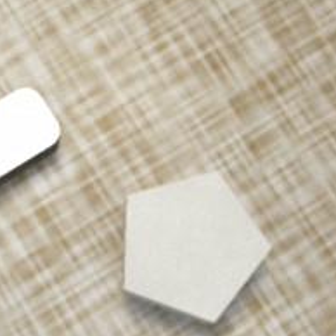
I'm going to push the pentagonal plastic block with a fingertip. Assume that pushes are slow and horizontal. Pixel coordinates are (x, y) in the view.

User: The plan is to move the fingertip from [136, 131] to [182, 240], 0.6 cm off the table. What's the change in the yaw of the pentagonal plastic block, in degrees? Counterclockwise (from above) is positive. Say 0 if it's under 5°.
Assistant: 0
